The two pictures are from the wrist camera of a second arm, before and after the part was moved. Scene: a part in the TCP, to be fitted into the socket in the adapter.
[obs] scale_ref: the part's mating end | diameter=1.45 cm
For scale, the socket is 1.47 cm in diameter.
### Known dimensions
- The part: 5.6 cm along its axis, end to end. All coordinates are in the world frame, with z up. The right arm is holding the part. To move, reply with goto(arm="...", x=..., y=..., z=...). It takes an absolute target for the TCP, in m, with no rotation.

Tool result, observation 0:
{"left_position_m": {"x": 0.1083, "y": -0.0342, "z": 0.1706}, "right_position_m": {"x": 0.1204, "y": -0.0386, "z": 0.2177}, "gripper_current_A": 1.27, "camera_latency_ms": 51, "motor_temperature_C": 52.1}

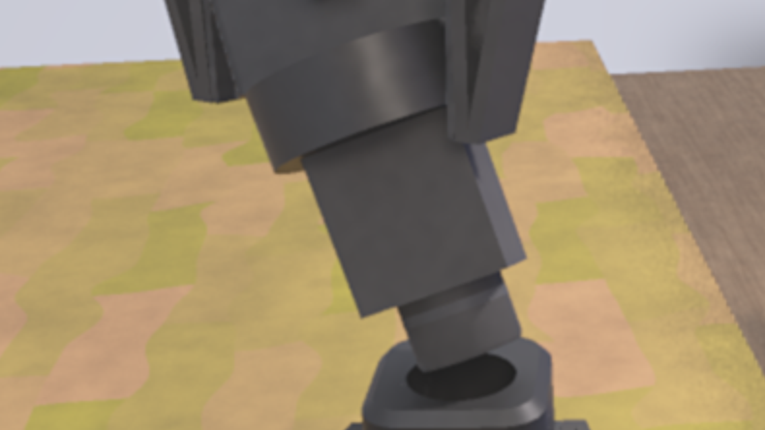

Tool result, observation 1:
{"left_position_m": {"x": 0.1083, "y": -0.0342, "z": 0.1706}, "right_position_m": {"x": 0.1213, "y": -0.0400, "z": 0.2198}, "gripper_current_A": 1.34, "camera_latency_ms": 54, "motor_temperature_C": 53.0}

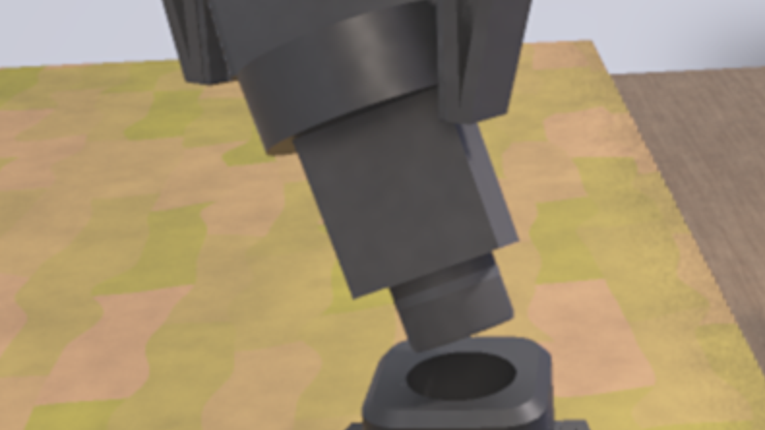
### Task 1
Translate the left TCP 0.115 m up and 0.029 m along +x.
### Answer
goto(arm="left", x=0.1373, y=-0.0342, z=0.2856)
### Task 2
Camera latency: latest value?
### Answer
54 ms
